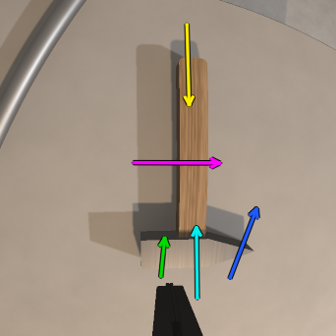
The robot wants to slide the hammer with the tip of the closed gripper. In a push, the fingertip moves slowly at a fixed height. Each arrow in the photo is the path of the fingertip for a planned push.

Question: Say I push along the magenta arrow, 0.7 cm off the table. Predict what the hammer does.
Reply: It slides, and turns clockwise by about 30° (seen from above).
